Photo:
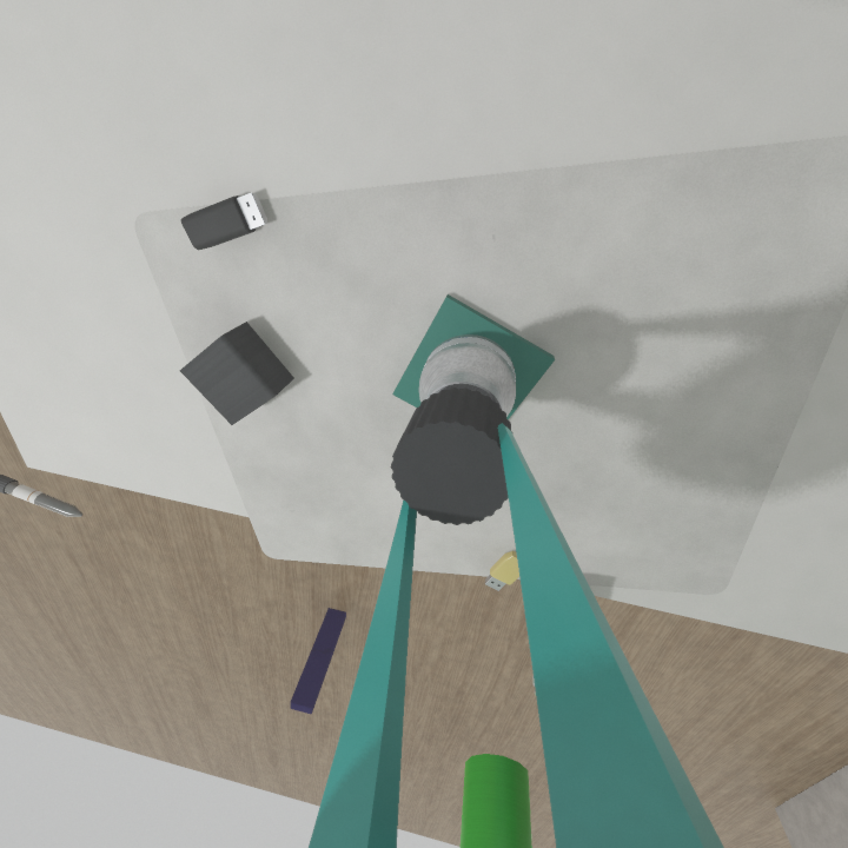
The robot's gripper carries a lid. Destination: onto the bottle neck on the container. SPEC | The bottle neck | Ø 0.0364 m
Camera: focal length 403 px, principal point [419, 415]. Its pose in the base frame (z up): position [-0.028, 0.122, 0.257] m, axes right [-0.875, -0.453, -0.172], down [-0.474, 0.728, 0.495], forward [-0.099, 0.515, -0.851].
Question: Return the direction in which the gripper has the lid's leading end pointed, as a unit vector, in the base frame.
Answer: [-0.06, 0.05, -1.00]
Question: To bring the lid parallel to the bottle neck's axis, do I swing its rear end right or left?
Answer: right
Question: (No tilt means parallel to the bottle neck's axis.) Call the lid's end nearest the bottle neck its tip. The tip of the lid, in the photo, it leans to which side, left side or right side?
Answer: right
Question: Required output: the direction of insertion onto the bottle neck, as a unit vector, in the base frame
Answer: [0.00, 0.00, -1.00]
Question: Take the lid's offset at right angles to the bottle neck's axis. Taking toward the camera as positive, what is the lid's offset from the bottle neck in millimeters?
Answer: 1.1 mm
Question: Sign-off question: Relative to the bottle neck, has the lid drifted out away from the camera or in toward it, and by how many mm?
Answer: In toward the camera, 1.1 mm
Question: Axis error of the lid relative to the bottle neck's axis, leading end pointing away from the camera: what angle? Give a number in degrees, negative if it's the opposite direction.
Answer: 4
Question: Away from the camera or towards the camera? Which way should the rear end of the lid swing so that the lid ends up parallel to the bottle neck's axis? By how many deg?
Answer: away, 4 degrees
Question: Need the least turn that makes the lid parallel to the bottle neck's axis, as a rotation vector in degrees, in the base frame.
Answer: [-3, -4, 0]
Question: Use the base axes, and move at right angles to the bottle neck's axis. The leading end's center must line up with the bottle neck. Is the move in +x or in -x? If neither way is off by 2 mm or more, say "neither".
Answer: neither
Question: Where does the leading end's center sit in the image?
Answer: [459, 435]
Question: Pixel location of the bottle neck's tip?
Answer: [462, 418]
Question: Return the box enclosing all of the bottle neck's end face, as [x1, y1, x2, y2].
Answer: [424, 383, 501, 450]
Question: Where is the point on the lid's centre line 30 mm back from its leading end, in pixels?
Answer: [450, 475]
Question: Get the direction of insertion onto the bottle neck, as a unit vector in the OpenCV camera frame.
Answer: [0.17, -0.50, 0.85]
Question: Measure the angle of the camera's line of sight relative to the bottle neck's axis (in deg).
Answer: 31 degrees
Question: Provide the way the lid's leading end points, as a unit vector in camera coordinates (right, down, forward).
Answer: [0.20, -0.43, 0.88]
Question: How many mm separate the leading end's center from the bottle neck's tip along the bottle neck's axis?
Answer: 16.1 mm
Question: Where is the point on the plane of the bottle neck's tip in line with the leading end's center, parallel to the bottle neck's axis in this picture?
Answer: [463, 416]
